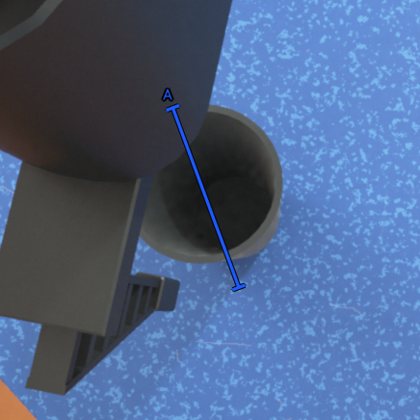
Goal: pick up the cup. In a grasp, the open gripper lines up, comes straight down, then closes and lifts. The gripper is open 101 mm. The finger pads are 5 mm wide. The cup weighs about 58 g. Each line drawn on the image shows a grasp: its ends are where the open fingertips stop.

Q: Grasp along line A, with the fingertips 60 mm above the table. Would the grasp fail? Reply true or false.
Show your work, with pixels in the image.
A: Open fingertips: [172, 107] and [238, 287]
Way in: clear.
The fingers overlap it by 19 mm from their tips.
Width at the pads: 75 mm
Once gripped, the pads press on it about 15° from head-on.
Weight: about 58 g
Center of mass: [222, 202], 5 mm horizontally from the middle of where it's gripped
The pads can hold that.
Answer: false
